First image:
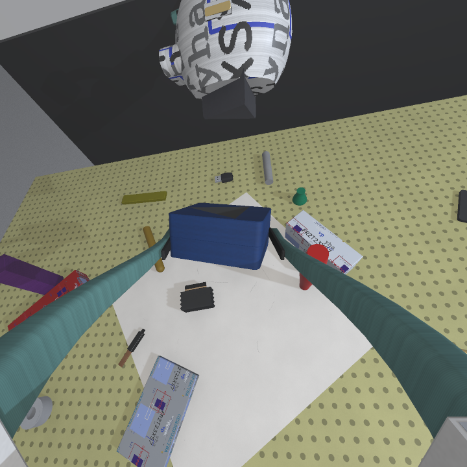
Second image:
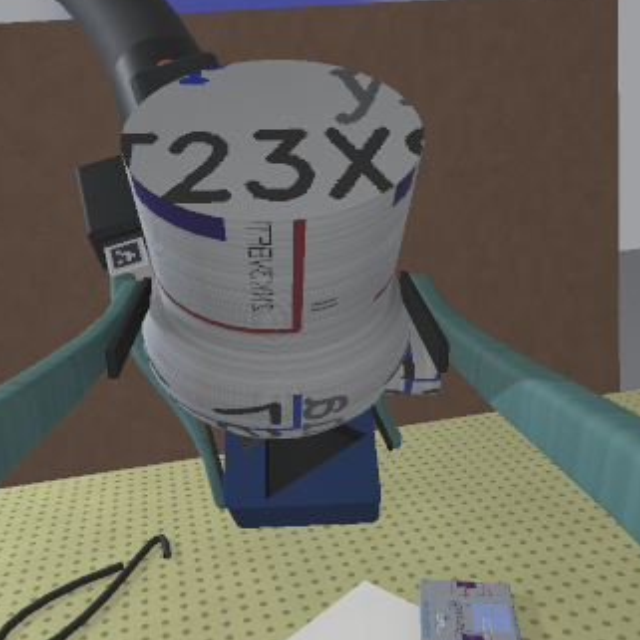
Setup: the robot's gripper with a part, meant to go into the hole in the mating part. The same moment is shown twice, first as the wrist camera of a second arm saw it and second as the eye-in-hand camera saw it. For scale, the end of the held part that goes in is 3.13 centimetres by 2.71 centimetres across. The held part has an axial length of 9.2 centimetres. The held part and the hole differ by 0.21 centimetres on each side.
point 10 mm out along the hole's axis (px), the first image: (225, 192)
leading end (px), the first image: (234, 114)

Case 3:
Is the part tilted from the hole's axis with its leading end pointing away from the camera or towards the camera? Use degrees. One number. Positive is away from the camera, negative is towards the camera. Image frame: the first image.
-1
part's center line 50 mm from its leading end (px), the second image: (275, 289)

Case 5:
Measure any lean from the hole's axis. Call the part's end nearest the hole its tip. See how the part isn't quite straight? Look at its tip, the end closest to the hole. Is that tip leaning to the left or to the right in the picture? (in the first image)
Right
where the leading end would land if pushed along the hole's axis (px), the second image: (294, 462)
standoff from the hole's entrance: 50.6 mm

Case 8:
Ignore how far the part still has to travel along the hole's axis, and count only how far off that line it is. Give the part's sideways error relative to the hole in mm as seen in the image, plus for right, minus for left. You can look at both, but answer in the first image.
+3.8 mm

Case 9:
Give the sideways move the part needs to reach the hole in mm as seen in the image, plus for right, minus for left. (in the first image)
-3.8 mm
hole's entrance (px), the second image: (298, 438)
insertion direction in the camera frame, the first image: [-0.03, 0.96, 0.28]
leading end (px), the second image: (277, 396)
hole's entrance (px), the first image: (224, 210)
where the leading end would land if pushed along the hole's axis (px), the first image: (231, 208)
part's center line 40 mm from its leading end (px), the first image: (230, 24)

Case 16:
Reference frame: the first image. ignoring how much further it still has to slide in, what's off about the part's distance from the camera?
it's too far
